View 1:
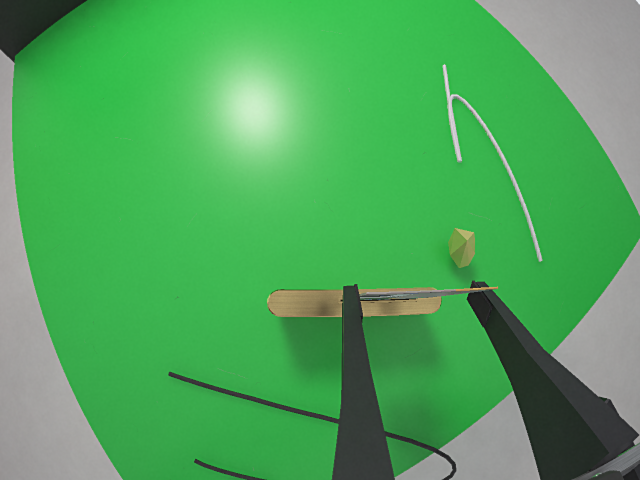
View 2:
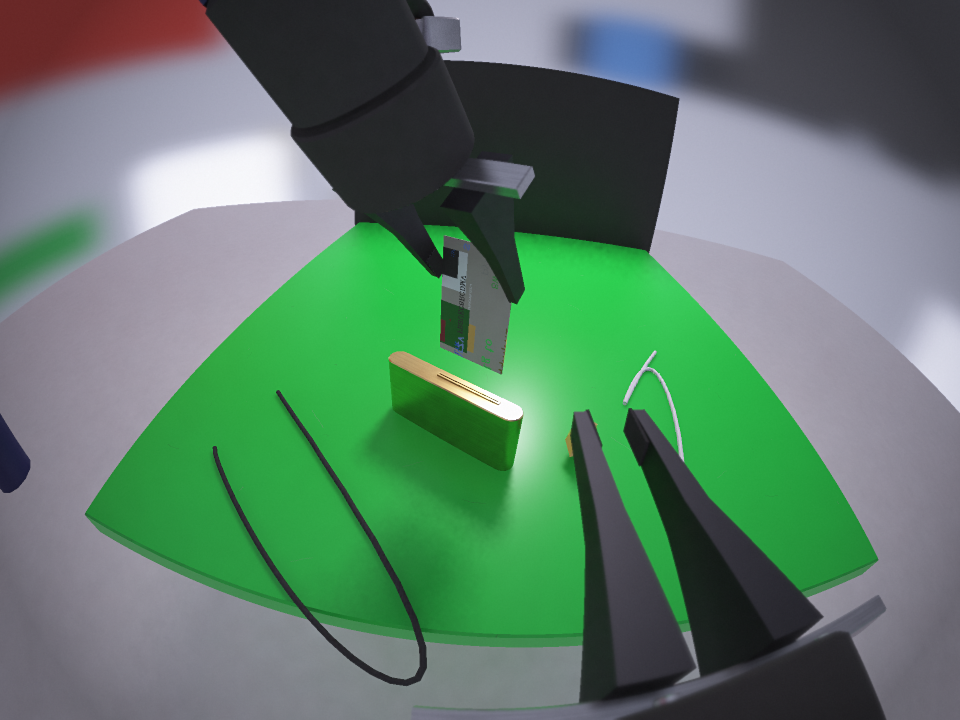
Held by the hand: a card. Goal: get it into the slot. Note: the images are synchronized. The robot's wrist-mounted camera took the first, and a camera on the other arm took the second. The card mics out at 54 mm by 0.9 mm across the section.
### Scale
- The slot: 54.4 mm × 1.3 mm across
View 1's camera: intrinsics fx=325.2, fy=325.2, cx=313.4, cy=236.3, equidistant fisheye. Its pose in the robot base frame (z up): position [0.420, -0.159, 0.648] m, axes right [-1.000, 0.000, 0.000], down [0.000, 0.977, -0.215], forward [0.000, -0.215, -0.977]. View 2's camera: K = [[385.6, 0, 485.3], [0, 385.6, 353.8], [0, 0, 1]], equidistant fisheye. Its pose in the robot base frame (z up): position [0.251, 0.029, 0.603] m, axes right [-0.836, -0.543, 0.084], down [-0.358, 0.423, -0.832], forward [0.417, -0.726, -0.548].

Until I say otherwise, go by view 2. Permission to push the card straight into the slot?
Yes. It's lined up and straight, so push it straight in.
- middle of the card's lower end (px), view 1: (386, 298)
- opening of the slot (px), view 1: (379, 299)
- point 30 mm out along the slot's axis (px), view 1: (388, 298)
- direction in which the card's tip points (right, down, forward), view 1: [0.00, 0.21, 0.98]
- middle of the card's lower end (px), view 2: (469, 360)
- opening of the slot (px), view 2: (467, 387)
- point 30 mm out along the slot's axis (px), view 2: (470, 353)
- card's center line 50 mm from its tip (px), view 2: (474, 296)
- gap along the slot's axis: 24.4 mm
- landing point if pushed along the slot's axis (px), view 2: (467, 387)
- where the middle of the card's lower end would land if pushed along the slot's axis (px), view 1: (379, 299)
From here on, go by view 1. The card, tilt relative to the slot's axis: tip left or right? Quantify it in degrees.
0 degrees
